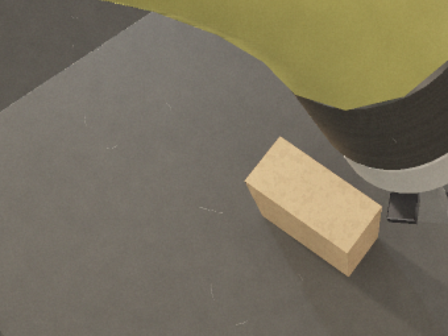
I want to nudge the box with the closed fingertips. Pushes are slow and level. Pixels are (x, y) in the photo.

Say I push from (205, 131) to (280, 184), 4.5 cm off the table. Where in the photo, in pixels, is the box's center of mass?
(316, 211)

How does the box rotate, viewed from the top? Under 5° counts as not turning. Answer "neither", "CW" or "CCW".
neither
